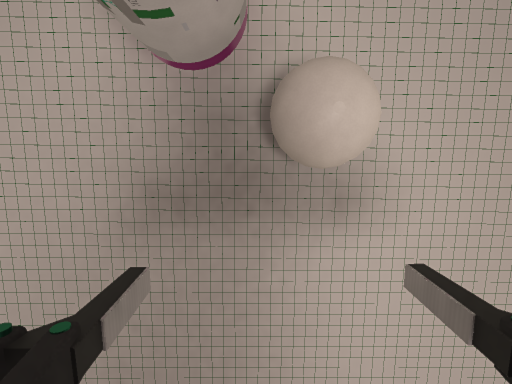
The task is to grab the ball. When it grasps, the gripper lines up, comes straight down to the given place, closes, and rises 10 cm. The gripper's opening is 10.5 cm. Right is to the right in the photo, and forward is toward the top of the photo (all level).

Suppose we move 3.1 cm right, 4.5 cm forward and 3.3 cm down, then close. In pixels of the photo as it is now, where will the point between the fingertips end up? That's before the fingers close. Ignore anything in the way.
[334, 163]

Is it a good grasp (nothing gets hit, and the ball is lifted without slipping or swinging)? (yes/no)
no

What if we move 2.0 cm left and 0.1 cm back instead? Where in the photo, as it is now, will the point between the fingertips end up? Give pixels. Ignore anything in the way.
[229, 280]

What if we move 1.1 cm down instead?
[275, 266]
